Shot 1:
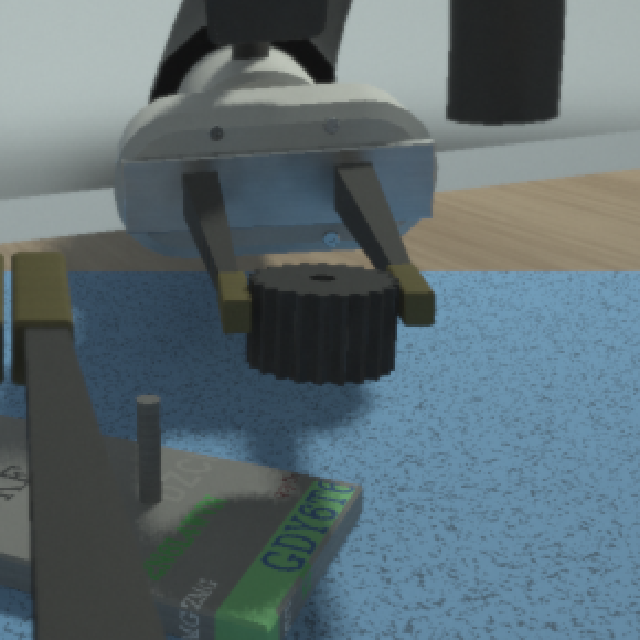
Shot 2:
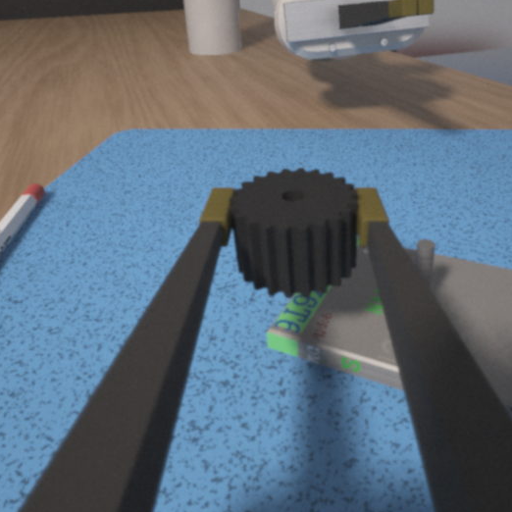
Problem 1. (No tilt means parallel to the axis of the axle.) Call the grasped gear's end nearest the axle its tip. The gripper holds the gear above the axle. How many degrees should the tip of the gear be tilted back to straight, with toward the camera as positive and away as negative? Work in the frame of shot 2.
+3°
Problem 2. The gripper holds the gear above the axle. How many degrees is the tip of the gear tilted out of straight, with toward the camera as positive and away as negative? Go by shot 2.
-3°
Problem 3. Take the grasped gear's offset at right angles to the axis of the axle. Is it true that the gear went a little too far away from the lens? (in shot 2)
No
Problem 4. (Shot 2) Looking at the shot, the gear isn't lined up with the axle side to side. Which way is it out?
Left
